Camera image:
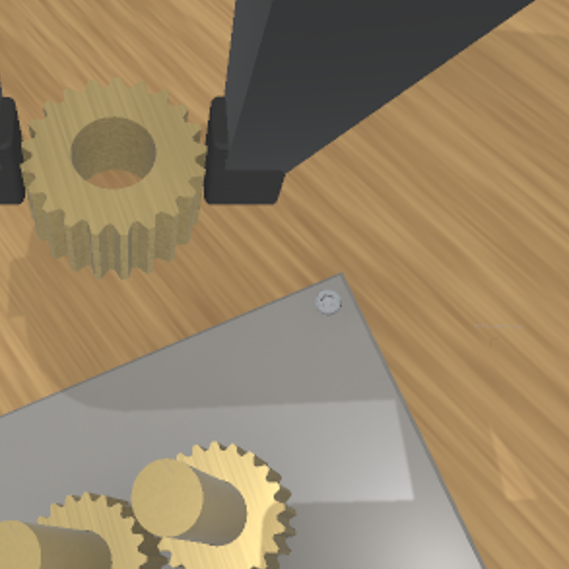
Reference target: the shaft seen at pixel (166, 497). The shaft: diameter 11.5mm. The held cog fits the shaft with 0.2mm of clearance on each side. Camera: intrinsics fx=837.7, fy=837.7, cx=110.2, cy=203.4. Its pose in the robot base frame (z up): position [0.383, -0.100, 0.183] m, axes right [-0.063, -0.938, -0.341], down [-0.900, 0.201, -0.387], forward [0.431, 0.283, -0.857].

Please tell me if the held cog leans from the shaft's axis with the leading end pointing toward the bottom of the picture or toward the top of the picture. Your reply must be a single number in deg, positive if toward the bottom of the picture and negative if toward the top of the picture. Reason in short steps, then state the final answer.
Leading end at (114,202)
10 mm back along its center line: (113,168)
If it were straight, that would be at (91,175)
The difference has a component of 5.2 px toward the top of the picture
At about 6.3 px/mm, that's 5.2 / 6.3 = 0.8 mm
Its back end leans asin(0.8 / 10) = 5° that way, so its leading end points toward the bottom of the picture
Final answer: 5
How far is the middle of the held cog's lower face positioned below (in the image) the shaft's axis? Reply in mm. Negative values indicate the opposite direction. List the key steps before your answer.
Leading end at (114,202), shaft at (166,497)
Gap along the axis ≈ 21.1 mm
Pushed straight on, it lands at (155,249)
Its miss has a component of 246.8 px toward the top of the picture
Scale that way ≈ 6.04 px/mm
Offset = 246.8 / 6.04 = 40.9 mm
Final answer: -40.9
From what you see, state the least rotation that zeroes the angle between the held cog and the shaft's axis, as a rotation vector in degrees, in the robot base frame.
[-19, -4, 0]
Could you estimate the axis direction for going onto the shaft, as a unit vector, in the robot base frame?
[0.00, 0.00, -1.00]
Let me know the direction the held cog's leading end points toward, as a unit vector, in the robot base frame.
[-0.06, 0.33, -0.94]
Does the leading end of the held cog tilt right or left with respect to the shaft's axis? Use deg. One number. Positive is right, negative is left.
-19
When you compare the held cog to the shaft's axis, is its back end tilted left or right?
right
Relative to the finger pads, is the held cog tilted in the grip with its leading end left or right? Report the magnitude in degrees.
0°
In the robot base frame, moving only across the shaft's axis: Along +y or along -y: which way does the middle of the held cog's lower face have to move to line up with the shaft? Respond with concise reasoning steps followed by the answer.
Move right ≈ 0.8 mm, along [-0.07, -1.00, 0.00]
Move toward the bottom of the picture ≈ 40.8 mm, along [-1.00, 0.07, 0.00]
y: 0.8 × -1.0 + 40.8 × 0.07 = 2.1 mm
Final answer: +y
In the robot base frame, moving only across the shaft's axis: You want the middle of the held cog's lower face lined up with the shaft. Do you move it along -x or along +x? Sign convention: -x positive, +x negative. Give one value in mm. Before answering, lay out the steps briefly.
Move right ≈ 0.8 mm, along [-0.07, -1.00, 0.00]
Move toward the bottom of the picture ≈ 40.8 mm, along [-1.00, 0.07, 0.00]
x: 0.8 × -0.07 + 40.8 × -1.0 = -40.9 mm
Final answer: 40.9
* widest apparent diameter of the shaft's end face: 79 px
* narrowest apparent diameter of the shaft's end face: 71 px
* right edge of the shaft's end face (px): (202,495)
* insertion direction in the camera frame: [0.34, 0.39, 0.86]
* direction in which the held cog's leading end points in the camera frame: [0.02, 0.49, 0.87]
